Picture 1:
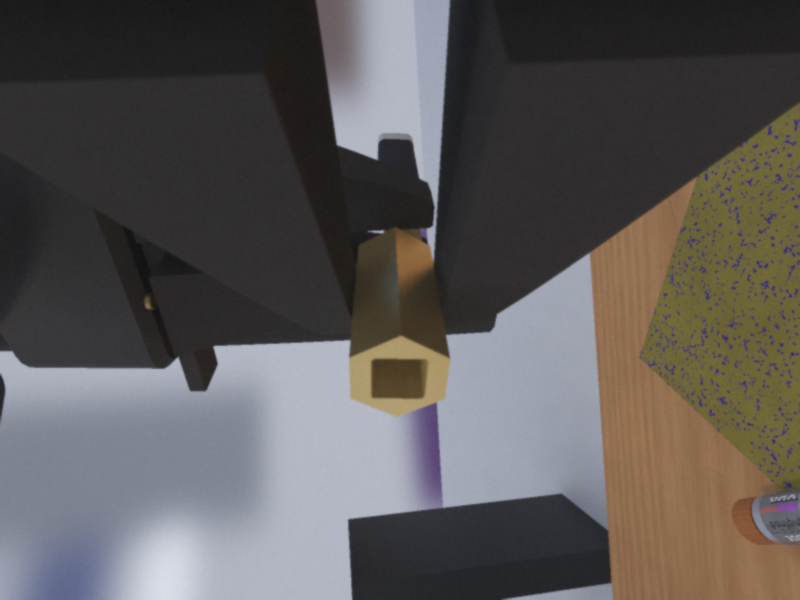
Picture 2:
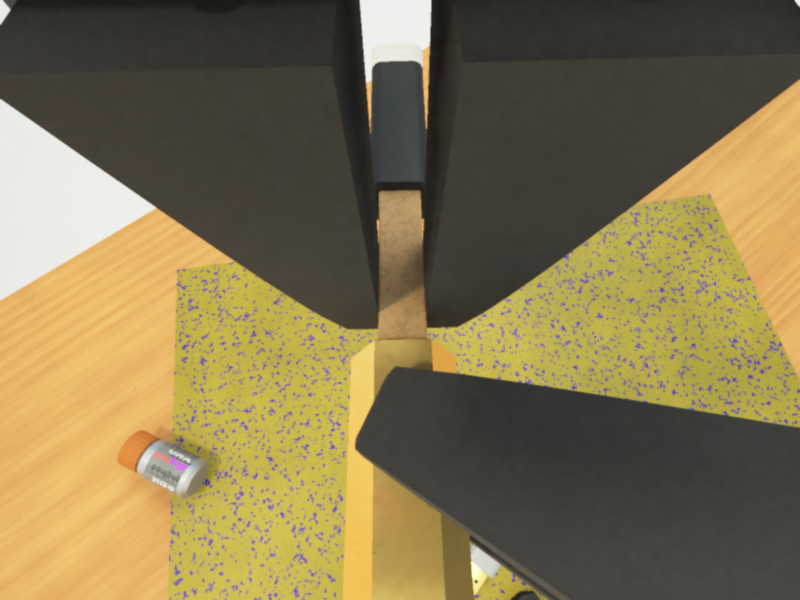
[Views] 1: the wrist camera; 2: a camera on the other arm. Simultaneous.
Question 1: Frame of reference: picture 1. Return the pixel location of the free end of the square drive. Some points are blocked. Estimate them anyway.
(402, 257)
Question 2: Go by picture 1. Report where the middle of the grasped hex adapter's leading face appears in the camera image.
(394, 262)
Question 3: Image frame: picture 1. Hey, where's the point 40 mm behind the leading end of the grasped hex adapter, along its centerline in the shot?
(398, 378)
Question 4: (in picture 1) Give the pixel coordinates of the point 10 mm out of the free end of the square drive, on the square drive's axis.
(404, 278)
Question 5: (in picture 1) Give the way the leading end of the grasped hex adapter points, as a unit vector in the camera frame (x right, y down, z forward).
[-0.03, -0.58, 0.81]
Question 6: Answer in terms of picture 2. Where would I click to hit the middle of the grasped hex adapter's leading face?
(403, 355)
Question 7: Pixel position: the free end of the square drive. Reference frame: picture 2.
(403, 346)
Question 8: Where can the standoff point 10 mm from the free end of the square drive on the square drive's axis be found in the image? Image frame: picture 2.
(404, 395)
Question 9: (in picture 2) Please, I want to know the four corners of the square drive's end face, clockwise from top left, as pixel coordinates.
(377, 337), (427, 336), (425, 354), (380, 355)
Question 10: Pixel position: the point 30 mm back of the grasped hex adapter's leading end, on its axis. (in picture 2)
(406, 530)
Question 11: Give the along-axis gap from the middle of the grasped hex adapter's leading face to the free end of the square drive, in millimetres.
2.9 mm
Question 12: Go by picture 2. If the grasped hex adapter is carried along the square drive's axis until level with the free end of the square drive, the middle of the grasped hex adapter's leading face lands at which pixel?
(402, 341)
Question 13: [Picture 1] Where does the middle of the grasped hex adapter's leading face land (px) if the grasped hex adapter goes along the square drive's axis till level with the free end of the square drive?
(393, 256)
